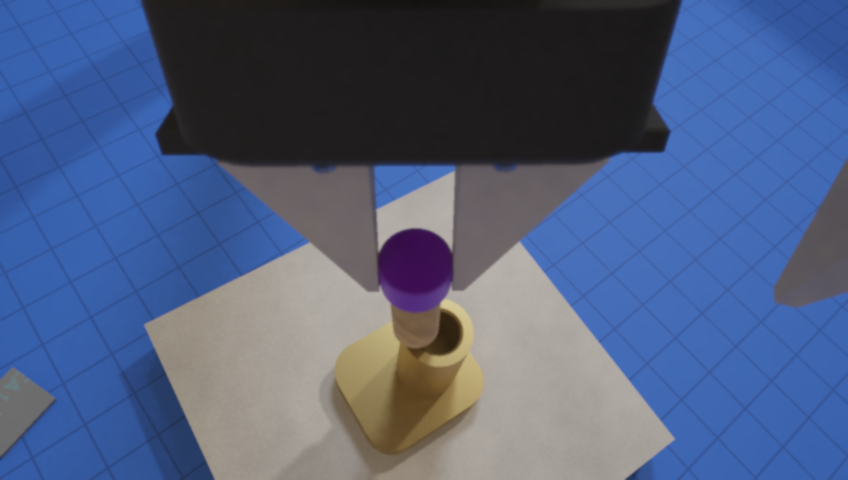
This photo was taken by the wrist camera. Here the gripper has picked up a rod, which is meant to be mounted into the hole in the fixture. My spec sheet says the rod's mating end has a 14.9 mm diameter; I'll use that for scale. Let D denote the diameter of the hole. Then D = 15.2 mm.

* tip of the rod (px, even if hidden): (415, 327)
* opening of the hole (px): (438, 331)
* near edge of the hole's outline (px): (432, 352)
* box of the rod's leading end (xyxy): [395, 308, 435, 346]
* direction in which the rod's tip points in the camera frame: [-0.01, 0.48, 0.88]
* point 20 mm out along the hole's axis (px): (445, 309)
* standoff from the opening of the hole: 3 mm
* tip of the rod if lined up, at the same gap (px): (439, 328)
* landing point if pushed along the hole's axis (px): (414, 330)
